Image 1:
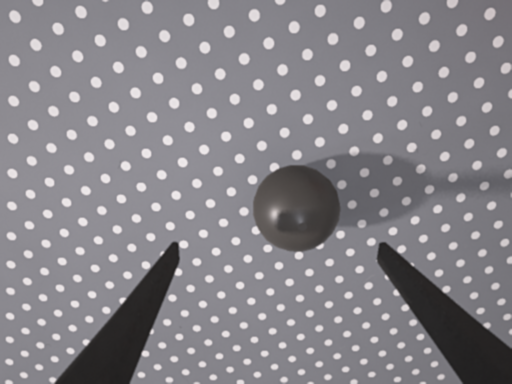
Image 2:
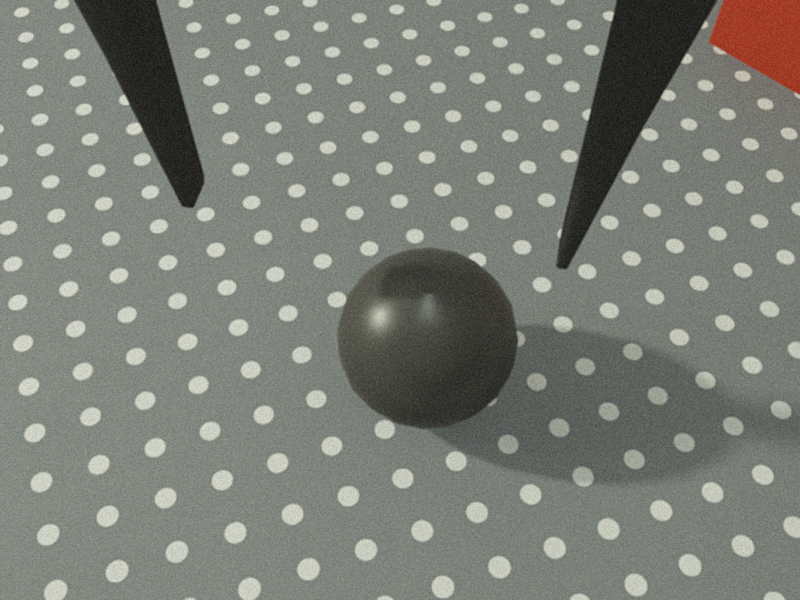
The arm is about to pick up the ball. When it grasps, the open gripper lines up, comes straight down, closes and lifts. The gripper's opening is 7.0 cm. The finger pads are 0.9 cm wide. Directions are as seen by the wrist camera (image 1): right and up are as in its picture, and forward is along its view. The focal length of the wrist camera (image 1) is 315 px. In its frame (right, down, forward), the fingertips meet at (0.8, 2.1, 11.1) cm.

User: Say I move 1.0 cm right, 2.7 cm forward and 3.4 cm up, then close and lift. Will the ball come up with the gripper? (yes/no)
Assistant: no

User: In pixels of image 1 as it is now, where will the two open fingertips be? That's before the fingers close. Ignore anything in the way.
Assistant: (218, 161) and (377, 162)

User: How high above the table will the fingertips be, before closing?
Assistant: 2.3 cm

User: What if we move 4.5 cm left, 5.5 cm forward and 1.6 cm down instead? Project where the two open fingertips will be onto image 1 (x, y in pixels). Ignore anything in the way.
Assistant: (118, 262) and (251, 262)
